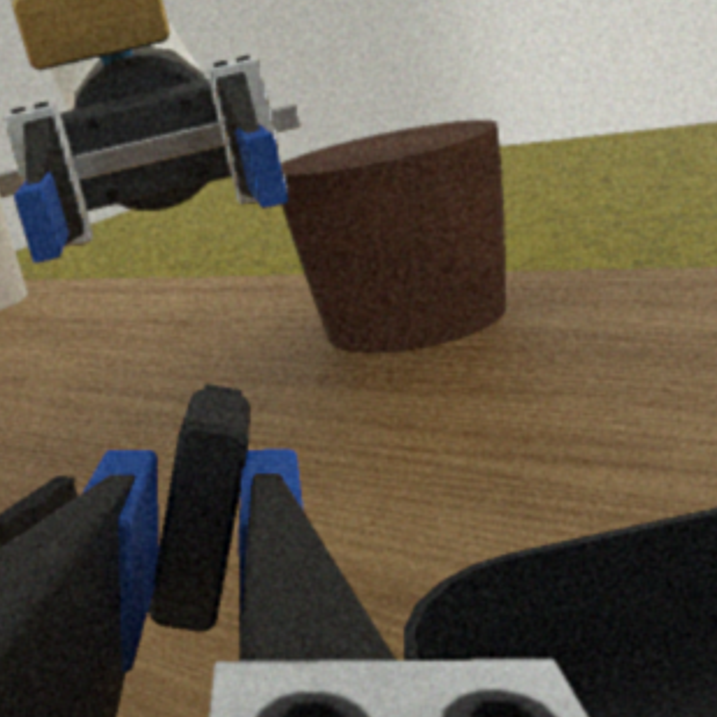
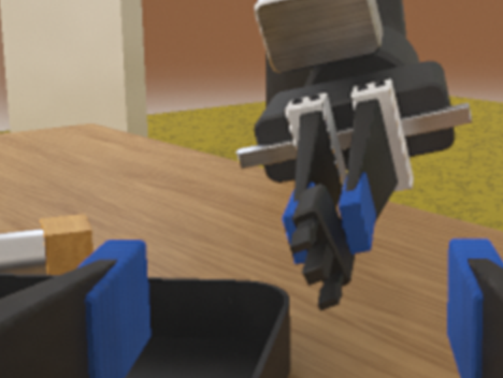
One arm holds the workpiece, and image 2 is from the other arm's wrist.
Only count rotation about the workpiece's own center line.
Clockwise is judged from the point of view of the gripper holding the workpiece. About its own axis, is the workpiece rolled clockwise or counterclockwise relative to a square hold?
Clockwise
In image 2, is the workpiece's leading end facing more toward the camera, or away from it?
Toward
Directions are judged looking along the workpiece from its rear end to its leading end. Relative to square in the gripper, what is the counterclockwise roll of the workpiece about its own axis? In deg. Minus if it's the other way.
-10
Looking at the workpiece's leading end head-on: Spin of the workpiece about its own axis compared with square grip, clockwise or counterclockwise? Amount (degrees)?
10° counterclockwise
